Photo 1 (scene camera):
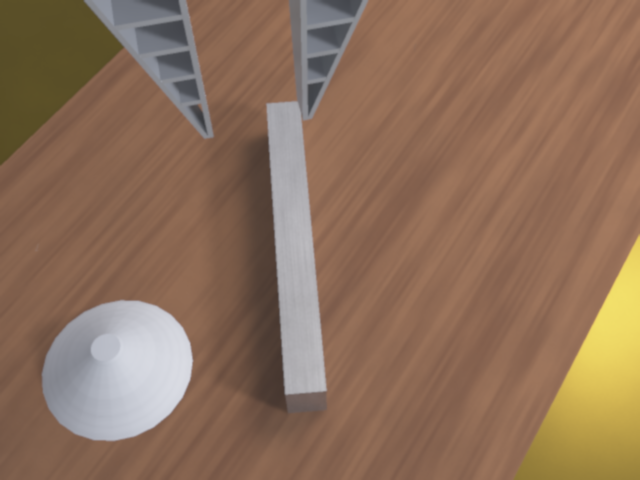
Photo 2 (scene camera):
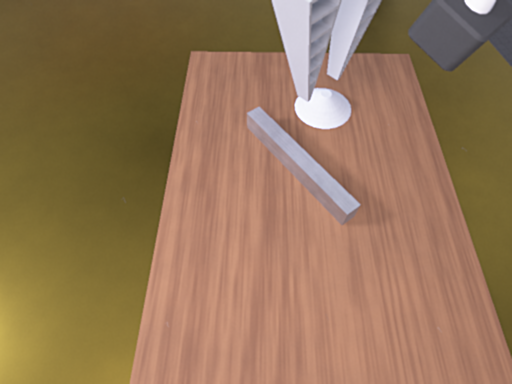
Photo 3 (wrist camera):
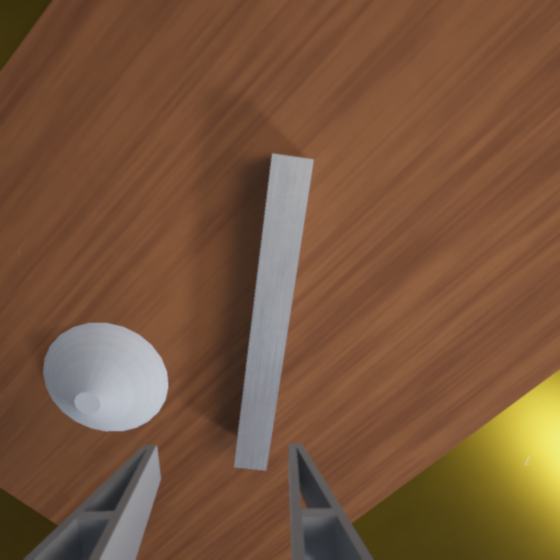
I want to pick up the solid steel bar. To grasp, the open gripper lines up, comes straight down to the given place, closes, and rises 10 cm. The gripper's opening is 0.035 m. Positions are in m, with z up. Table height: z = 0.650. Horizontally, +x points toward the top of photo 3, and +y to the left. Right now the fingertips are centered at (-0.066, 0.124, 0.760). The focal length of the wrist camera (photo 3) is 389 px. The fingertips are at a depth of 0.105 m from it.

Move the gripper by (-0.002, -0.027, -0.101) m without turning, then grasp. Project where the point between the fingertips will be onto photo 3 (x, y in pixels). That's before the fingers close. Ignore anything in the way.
(300, 321)

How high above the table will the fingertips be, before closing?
0.009 m

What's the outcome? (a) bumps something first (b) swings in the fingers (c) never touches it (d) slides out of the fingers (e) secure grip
a
